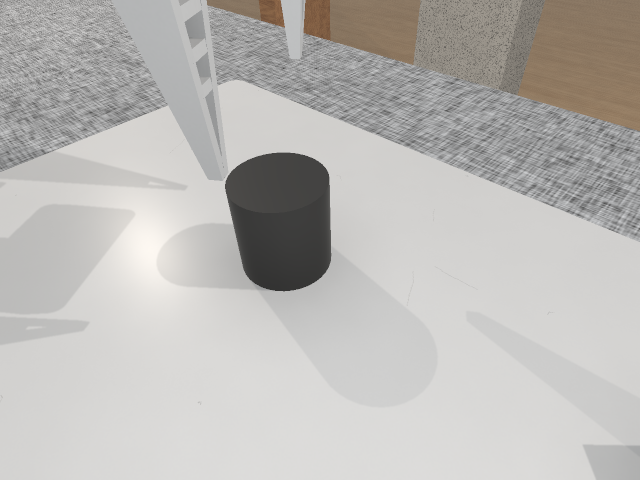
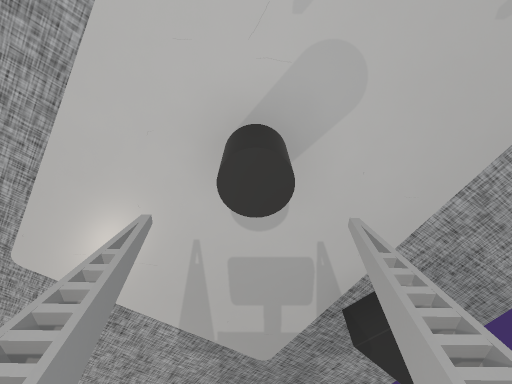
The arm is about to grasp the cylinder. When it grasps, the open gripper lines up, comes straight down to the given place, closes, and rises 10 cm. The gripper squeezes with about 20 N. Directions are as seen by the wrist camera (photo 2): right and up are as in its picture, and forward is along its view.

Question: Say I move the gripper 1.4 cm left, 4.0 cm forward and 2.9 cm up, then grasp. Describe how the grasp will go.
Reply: It's held firmly, and lifts cleanly.
